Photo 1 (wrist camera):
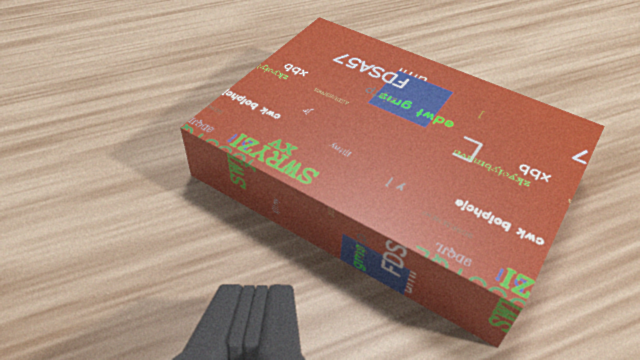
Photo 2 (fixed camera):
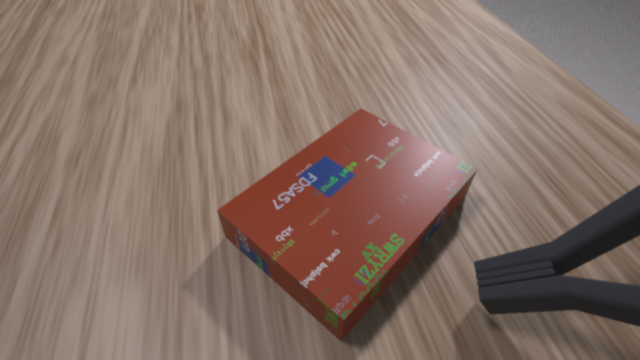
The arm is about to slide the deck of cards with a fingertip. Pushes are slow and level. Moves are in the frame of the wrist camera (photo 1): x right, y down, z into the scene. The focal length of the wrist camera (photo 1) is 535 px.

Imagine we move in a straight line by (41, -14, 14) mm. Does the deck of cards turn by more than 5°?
Yes
